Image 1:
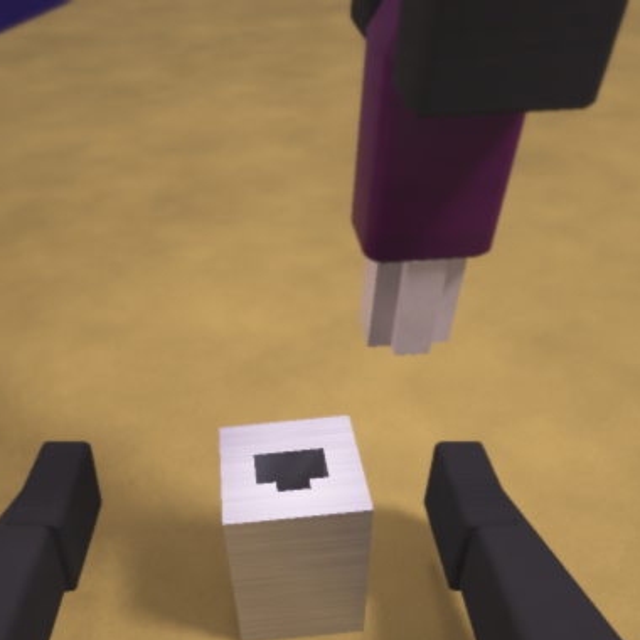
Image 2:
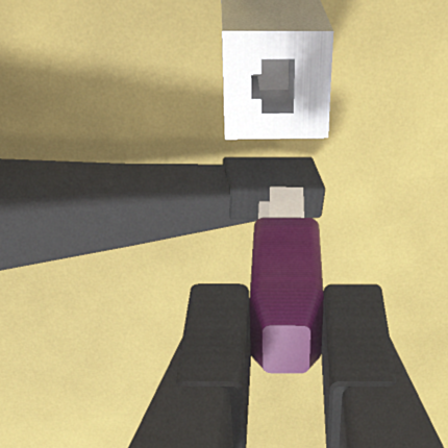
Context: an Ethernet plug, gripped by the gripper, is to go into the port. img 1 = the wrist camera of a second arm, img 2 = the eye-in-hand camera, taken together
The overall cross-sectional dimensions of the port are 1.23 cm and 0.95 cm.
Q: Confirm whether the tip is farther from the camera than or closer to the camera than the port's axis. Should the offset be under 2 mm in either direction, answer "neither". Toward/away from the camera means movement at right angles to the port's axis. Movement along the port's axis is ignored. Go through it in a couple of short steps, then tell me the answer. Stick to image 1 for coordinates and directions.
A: Image 1: tip at (402, 331), port at (290, 465)
Image 2: tip at (286, 211), port at (277, 86)
Let g be the gap along the axis, d the offset away from image 1's camera, and s the offset to the right in image 1
s ≈ 16.9 mm
In image 1 it looks 18.7 mm out along the axis: 0.71 g + 0.7 d - 0.07 s = 18.7
In image 2 it looks -3.2 mm across the axis (right is positive): 0.93 d - 0.37 s = -3.2
Solving: g = 24.8 mm, d = 3.3 mm
=> Farther
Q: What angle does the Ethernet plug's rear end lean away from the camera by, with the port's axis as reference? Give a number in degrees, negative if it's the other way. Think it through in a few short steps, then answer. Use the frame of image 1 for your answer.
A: If it were straight, the Ethernet plug would be seen about 57° from end-on
It's seen about 54° from end-on
Its rear end leans 57 - 54 = 3° closer to the camera, so its tip points farther from the camera
=> -3
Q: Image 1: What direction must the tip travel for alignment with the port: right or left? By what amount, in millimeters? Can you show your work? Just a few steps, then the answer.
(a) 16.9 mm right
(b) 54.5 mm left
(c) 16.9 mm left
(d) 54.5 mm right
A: Tip at (402, 331), port at (290, 465)
Gap along the axis ≈ 24.8 mm
Pushed straight in, it lands at (390, 455)
Its miss has a component of 99.4 px right
Scale that way ≈ 5.87 px/mm
Offset = 99.4 / 5.87 = 16.9 mm
=> c
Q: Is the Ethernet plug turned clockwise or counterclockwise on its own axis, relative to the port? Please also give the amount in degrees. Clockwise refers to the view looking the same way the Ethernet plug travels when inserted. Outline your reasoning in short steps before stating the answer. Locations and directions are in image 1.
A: Across its tip, its midline runs from (363, 334) to (441, 328)
Matched to the port, that would run from (362, 334) to (441, 329)
So it's rolled about 1° counterclockwise
=> 1 degree counterclockwise
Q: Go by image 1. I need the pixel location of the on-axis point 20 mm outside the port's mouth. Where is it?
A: (286, 370)
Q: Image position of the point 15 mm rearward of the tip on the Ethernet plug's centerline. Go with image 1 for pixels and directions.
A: (418, 236)
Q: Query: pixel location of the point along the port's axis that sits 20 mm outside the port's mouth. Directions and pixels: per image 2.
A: (284, 122)
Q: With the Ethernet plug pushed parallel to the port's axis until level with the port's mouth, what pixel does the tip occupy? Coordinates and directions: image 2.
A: (277, 159)
